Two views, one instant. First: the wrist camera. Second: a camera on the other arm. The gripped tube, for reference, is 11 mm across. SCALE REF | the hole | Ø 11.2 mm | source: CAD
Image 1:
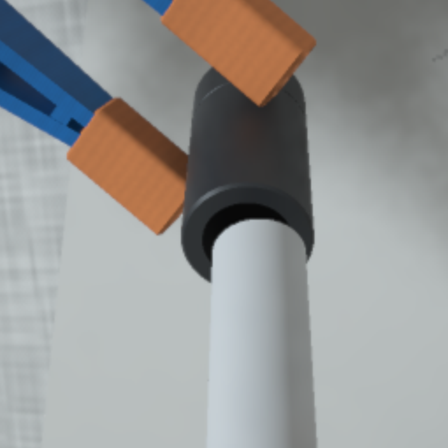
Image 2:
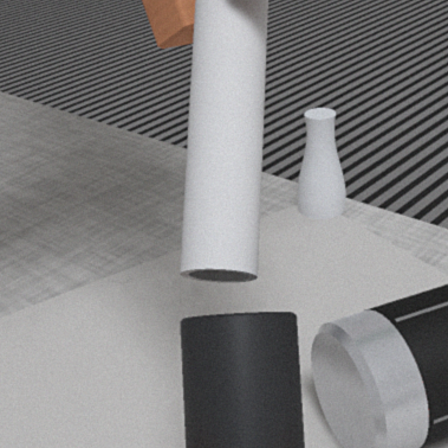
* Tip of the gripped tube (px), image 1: (259, 254)
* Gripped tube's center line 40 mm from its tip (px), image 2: (231, 14)
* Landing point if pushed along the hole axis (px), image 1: (259, 227)
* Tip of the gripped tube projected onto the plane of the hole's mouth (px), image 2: (221, 316)
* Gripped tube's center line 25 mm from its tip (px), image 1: (261, 419)
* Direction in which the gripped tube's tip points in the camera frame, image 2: [-0.04, 0.98, -0.18]
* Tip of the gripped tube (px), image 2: (218, 276)

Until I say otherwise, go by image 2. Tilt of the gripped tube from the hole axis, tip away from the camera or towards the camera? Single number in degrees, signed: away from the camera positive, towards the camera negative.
-4
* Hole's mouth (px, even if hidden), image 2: (238, 315)
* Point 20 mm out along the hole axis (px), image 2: (230, 176)

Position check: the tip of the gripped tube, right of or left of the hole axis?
Left
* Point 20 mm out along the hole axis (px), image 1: (246, 345)
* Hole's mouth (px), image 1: (247, 241)
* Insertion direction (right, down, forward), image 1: [-0.02, -0.58, 0.81]

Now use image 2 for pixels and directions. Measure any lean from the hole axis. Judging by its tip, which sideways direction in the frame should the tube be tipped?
Right
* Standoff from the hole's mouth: 6 mm
